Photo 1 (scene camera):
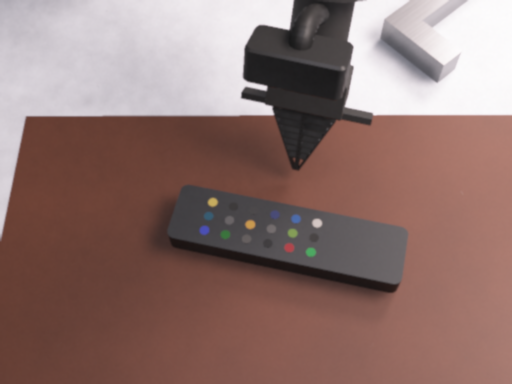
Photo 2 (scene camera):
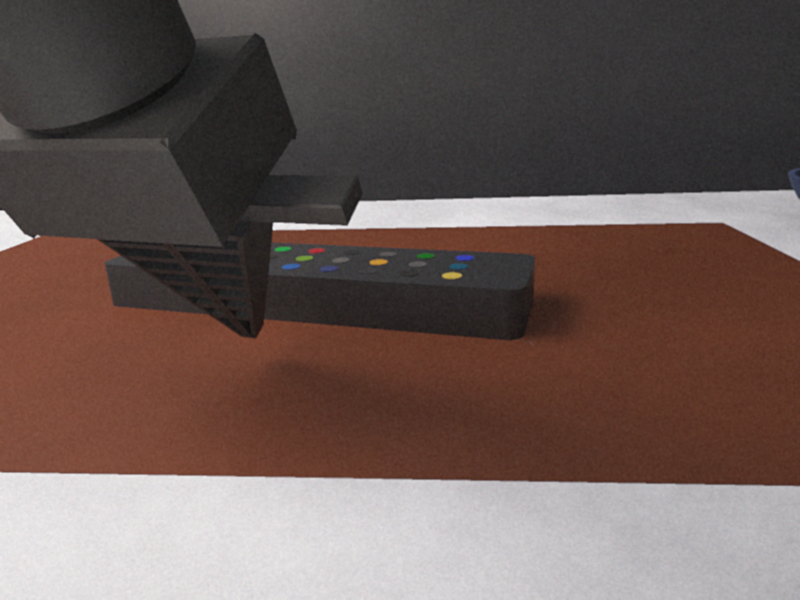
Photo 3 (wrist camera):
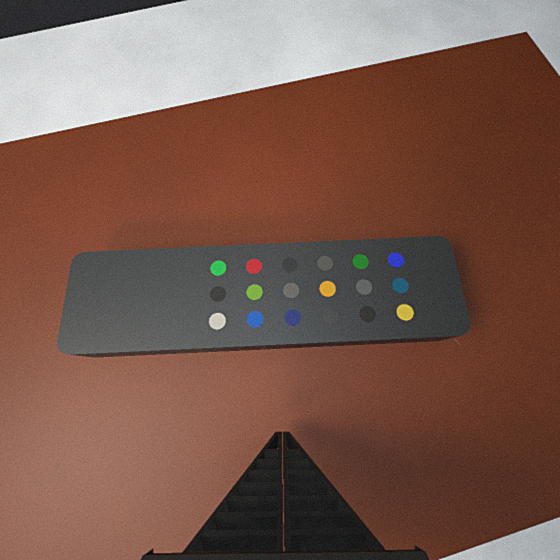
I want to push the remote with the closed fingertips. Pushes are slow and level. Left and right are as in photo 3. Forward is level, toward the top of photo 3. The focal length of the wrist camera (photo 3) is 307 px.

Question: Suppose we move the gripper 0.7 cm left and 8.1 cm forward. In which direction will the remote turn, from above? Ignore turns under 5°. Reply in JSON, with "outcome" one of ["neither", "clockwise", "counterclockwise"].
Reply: {"outcome": "counterclockwise"}

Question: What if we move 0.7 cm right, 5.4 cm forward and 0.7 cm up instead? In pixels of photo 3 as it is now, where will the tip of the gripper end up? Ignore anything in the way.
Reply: (297, 302)

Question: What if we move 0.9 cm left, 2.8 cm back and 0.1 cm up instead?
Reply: (258, 523)
